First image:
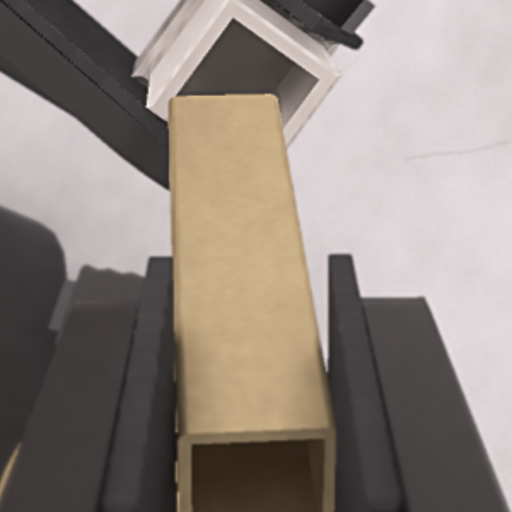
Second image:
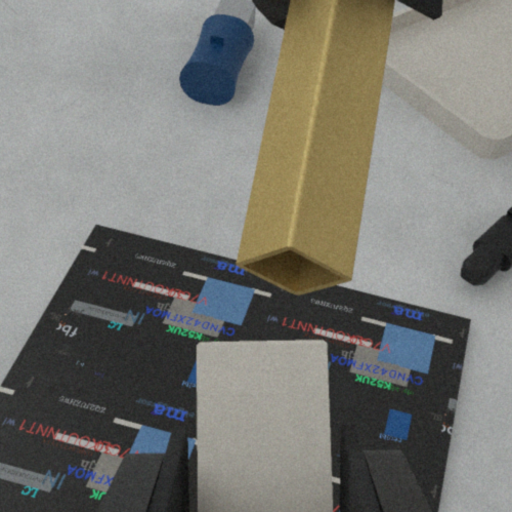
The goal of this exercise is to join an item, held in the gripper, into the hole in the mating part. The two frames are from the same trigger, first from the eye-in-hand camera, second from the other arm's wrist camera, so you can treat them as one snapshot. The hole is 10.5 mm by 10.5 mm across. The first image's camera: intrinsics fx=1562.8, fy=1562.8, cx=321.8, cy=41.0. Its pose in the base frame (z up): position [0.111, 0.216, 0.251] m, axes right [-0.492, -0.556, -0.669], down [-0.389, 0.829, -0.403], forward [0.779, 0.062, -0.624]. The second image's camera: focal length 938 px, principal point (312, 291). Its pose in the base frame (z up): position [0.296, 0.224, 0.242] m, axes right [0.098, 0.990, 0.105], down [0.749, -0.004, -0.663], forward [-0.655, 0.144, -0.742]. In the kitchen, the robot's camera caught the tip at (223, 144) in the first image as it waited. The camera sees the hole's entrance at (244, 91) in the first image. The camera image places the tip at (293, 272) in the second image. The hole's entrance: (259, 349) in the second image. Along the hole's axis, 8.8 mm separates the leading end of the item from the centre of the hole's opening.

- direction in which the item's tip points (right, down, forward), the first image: [-0.10, -0.40, 0.91]
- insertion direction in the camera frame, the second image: [0.03, 0.98, -0.19]
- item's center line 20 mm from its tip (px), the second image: (320, 124)
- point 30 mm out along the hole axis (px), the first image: (259, 155)
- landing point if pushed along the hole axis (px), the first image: (221, 126)
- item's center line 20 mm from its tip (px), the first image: (234, 257)

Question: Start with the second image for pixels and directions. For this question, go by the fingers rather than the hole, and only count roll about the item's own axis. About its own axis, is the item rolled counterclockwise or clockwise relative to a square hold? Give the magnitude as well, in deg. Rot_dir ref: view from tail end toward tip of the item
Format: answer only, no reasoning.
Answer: 1° clockwise

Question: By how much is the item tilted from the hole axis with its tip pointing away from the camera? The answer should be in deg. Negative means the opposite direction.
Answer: -11

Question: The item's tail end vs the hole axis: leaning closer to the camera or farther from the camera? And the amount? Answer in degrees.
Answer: 11° farther

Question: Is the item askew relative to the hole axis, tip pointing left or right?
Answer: left

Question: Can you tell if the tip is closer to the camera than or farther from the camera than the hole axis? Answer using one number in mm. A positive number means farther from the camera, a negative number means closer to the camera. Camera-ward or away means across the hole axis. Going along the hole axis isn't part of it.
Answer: 0
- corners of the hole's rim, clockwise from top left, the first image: (232, 17), (319, 79), (256, 165), (169, 104)
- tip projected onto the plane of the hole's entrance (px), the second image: (295, 348)
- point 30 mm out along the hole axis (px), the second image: (253, 96)

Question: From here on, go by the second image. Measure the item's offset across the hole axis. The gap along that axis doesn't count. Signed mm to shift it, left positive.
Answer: 4 mm

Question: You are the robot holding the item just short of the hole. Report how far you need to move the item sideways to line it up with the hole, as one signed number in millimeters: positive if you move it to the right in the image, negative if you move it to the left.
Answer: -4 mm
